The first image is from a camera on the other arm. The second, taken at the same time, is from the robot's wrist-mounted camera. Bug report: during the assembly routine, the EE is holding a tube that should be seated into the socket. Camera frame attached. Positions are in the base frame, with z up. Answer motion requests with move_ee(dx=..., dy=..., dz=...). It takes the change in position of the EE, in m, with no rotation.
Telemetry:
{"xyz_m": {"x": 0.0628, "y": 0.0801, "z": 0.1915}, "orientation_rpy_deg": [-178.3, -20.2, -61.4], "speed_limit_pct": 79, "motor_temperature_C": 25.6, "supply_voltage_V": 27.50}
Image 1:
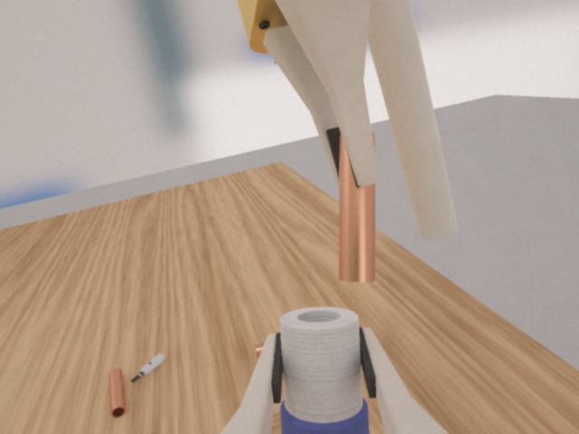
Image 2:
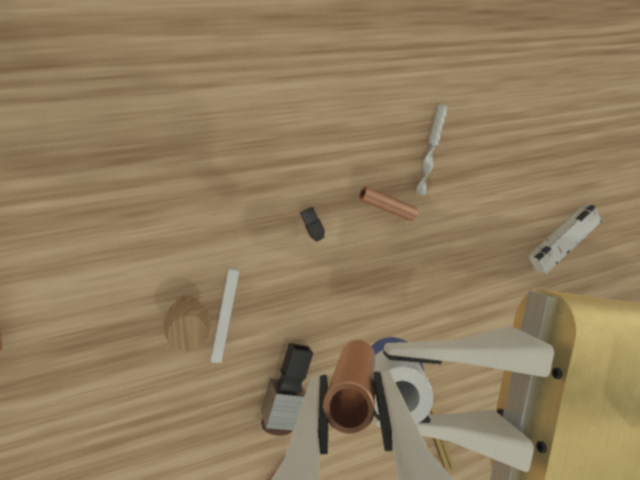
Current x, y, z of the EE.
{"x": 0.0628, "y": 0.0801, "z": 0.1915}
